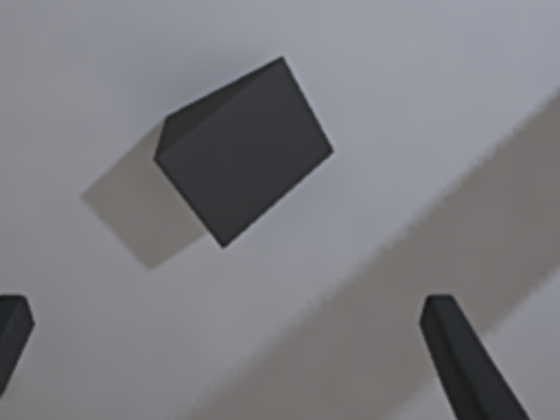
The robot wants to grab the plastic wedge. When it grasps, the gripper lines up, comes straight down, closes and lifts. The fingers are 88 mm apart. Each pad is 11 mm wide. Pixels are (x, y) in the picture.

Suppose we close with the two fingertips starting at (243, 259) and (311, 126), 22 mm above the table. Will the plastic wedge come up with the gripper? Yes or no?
No
